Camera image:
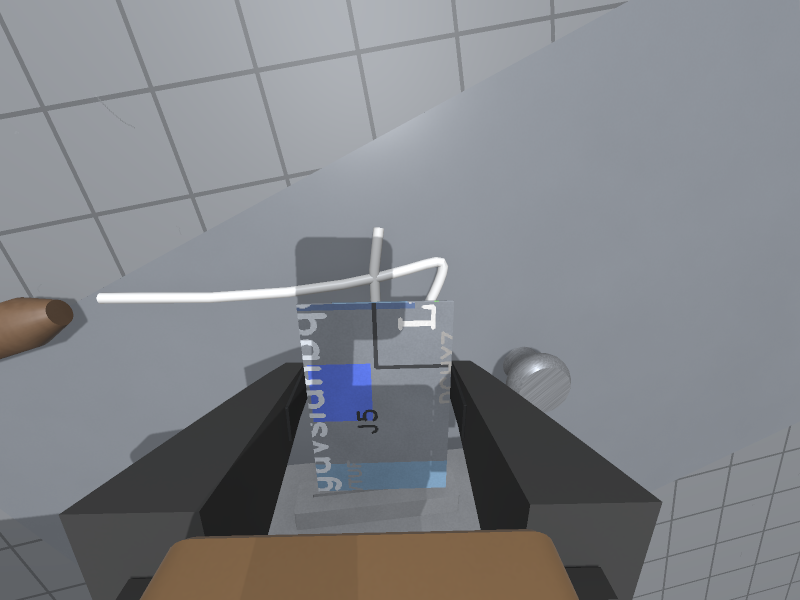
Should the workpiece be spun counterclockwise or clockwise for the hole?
Counterclockwise

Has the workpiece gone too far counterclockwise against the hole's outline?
No

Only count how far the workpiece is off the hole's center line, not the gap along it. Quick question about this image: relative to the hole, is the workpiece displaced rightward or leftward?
It's displaced rightward.
